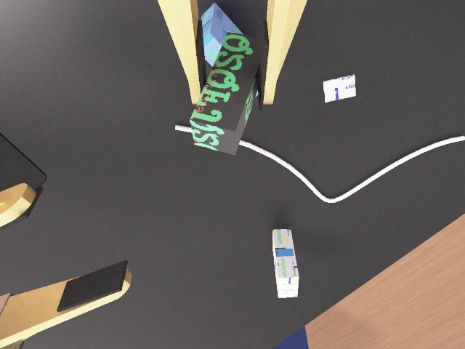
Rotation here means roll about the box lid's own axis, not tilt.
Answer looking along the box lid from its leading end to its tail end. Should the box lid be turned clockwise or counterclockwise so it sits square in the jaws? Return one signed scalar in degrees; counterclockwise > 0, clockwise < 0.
-17.0
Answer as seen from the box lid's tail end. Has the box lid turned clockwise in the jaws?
Yes
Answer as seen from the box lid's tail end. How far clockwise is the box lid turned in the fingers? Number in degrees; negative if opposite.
+17.0
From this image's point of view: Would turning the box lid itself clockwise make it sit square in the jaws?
No
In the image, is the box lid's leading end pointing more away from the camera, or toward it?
Away
